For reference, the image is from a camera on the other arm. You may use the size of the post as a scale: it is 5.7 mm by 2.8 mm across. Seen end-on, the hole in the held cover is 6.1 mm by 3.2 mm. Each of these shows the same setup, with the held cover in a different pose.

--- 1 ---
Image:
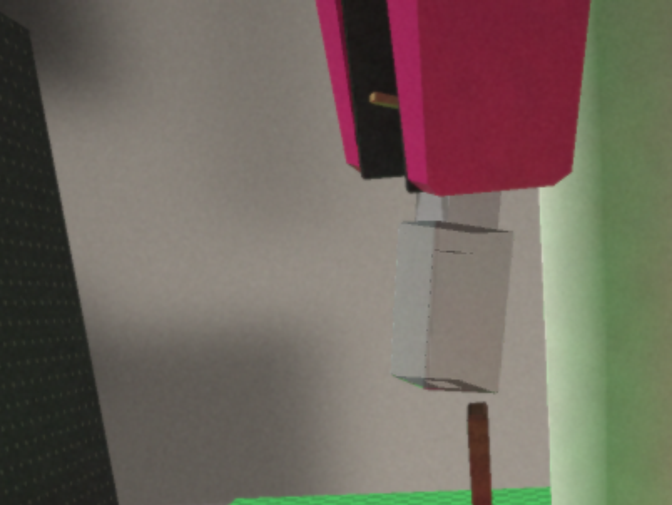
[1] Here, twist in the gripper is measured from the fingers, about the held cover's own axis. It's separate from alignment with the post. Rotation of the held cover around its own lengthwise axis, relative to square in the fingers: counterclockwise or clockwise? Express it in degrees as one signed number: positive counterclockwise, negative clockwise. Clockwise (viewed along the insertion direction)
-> -1
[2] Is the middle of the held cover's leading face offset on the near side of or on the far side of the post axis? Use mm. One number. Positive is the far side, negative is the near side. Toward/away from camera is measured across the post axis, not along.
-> 1
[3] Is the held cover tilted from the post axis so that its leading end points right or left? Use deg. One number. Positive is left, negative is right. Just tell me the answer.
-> 9
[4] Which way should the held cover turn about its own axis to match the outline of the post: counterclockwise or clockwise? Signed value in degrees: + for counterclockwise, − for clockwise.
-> -24
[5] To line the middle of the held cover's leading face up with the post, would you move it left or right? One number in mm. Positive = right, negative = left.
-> 4
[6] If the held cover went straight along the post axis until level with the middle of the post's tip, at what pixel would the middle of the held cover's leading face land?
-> (444, 408)
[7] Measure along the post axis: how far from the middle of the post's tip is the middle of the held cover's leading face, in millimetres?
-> 3 mm

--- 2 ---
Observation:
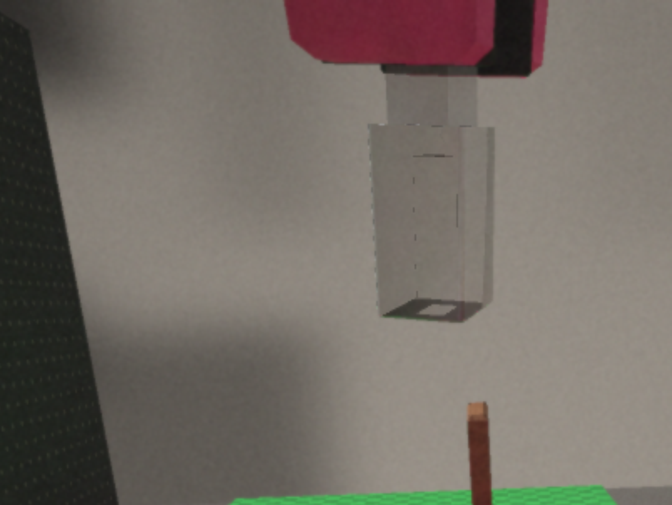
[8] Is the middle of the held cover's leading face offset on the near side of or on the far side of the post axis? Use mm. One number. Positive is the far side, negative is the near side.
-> -5
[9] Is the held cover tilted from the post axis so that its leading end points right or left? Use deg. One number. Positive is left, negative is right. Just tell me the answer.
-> 3
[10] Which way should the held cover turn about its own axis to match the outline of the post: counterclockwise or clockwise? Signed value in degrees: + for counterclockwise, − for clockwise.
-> 15
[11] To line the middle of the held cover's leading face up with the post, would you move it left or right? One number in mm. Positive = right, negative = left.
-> 4
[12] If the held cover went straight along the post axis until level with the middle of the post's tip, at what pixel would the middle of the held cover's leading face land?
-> (446, 423)
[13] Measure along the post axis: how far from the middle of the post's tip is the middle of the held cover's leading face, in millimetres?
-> 14 mm
